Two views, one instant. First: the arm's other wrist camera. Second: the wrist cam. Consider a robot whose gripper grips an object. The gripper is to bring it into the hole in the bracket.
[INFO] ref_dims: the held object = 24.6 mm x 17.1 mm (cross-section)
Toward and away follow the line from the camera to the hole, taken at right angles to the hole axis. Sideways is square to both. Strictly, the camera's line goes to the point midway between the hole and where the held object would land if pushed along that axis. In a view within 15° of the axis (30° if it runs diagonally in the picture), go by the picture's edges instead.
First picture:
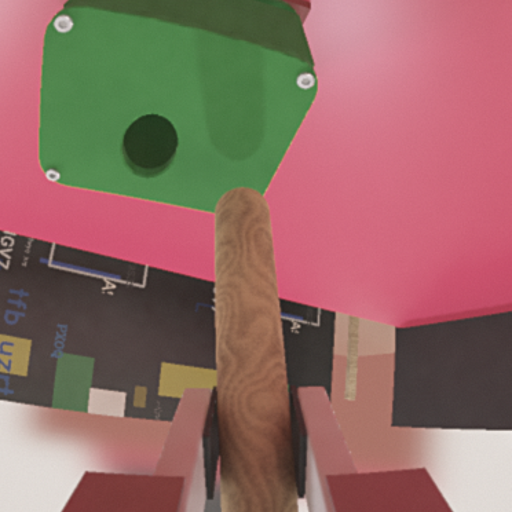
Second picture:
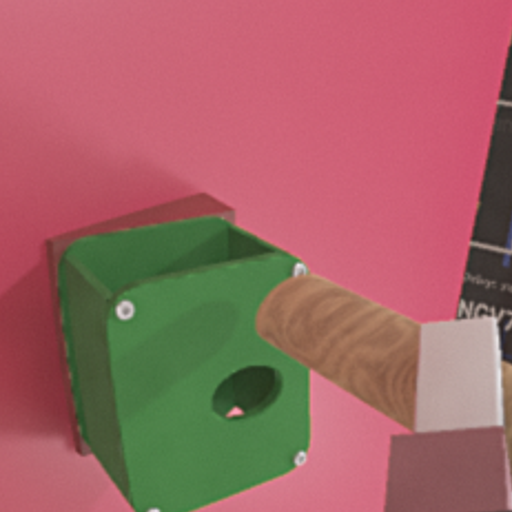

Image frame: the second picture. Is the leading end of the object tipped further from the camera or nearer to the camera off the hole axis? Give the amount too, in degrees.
further, 0.9°
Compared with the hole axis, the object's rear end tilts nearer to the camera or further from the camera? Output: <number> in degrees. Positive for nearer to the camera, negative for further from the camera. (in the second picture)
0.9
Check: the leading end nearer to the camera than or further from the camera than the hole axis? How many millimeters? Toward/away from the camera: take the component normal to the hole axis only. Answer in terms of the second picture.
nearer, 17.8 mm
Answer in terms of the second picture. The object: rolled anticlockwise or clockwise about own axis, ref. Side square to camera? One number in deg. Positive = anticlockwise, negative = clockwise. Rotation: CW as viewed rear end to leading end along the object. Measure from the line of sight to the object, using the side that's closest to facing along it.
-34.2
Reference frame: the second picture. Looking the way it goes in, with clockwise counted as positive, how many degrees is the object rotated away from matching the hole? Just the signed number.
-19.9
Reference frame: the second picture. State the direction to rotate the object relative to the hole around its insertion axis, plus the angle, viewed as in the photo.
clockwise, 19.9°
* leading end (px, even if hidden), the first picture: (242, 213)
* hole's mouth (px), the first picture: (149, 147)
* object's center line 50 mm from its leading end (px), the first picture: (250, 361)
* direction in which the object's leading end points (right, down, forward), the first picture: [-0.06, -0.85, 0.52]
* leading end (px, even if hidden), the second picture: (290, 306)
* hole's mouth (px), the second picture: (248, 393)
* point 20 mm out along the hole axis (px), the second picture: (283, 423)
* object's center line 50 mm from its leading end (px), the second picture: (412, 372)
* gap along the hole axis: 14.1 mm
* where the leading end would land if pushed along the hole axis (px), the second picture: (263, 290)
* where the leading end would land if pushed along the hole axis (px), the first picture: (241, 182)
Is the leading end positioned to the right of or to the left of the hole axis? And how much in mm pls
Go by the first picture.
right, 30.6 mm
